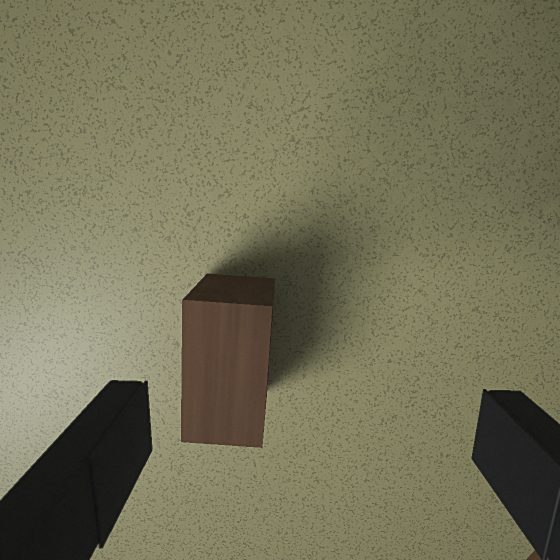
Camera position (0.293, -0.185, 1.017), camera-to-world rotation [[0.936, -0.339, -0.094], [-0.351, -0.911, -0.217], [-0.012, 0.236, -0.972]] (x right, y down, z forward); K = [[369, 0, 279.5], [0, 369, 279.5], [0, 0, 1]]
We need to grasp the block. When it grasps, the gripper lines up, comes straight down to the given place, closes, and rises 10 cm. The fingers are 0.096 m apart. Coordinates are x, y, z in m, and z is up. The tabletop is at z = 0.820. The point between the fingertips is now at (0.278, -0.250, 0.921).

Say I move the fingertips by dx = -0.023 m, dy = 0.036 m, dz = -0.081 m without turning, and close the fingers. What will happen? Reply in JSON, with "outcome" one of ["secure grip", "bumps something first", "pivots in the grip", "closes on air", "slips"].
{"outcome": "secure grip"}

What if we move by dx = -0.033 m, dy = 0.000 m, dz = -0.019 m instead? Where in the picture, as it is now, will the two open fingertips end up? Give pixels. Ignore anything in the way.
(85, 411) and (356, 418)

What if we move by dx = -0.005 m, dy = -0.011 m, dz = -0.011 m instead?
(163, 429) and (452, 436)

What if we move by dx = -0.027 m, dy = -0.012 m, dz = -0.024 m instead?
(121, 428) and (379, 434)

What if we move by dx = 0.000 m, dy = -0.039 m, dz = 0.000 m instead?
(202, 516) and (504, 524)

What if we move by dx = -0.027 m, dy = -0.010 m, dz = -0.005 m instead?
(93, 459) and (392, 467)

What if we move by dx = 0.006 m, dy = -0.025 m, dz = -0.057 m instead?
(229, 383) and (439, 388)

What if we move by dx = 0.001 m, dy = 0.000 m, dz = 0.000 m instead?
(154, 414) and (480, 423)
